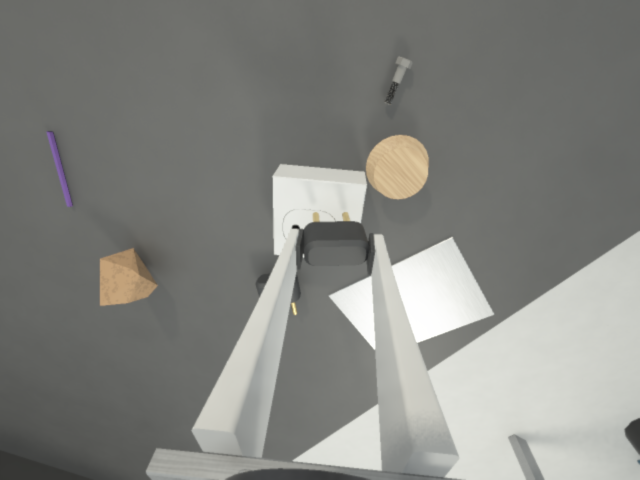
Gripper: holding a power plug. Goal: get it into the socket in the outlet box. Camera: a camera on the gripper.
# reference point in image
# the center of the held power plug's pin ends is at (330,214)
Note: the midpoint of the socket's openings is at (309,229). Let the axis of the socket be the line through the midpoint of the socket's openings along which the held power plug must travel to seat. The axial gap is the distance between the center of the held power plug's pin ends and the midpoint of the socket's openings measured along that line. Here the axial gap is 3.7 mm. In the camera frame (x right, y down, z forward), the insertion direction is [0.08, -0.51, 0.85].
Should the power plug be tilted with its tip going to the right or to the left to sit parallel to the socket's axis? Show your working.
Tip at (330,214)
30 mm back along its center line: (335,243)
If it were straight, that would be at (328,238)
The difference has a component of 8.2 px to the right
At about 1.79 px/mm, that's 8.2 / 1.79 = 4.6 mm
Its back end leans asin(4.6 / 30) = 9° that way, so its tip points to the left
So: right
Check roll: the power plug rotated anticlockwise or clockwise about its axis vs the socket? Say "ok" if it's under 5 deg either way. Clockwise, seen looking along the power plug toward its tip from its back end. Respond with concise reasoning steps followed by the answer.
Across its tip, its midline runs from (312,214) to (348,214)
Matched to the socket, that would run from (312,213) to (348,214)
So it's rolled about 2° anticlockwise
So: ok
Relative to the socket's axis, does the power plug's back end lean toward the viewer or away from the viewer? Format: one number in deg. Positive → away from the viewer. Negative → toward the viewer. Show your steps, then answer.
Tip at (330,214)
30 mm back along its center line: (335,243)
If it were straight, that would be at (328,238)
The difference has a component of 4.5 px away from the viewer
At about 1.54 px/mm, that's 4.5 / 1.54 = 2.9 mm
Its back end leans asin(2.9 / 30) = 6° that way, so its tip points toward the viewer
So: 6
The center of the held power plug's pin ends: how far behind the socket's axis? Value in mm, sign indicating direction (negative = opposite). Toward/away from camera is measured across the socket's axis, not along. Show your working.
Tip at (330,214), socket at (309,229)
Gap along the axis ≈ 3.7 mm
Pushed straight in, it lands at (330,211)
Its miss has a component of 20.9 px toward the viewer
Scale that way ≈ 1.33 px/mm
Offset = 20.9 / 1.33 = 15.7 mm
So: -15.7
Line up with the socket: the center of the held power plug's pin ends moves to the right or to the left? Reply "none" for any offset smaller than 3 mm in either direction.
left
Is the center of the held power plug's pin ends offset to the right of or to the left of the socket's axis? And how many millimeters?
right, 12.0 mm
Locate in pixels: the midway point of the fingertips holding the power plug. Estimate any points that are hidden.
(335,242)
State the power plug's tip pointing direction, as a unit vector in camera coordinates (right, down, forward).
[-0.06, -0.61, 0.79]
